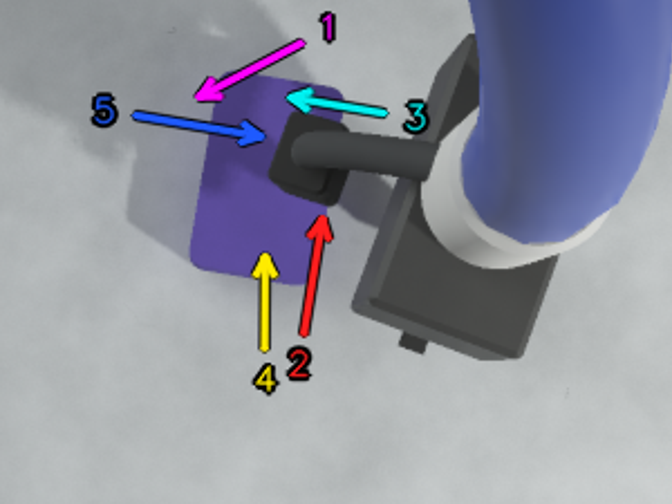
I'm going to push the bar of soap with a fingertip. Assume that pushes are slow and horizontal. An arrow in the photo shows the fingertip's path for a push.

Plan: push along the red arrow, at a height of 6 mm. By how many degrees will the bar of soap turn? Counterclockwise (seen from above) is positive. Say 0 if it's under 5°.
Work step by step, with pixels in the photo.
The push goes from [303, 333] to [322, 219].
In the photo, it goes mostly up.
The center of mass is at [265, 179].
The push's line passes right of the center of mass.
Pushing up, right of the center of mass, turns it counterclockwise.
Answer: 26
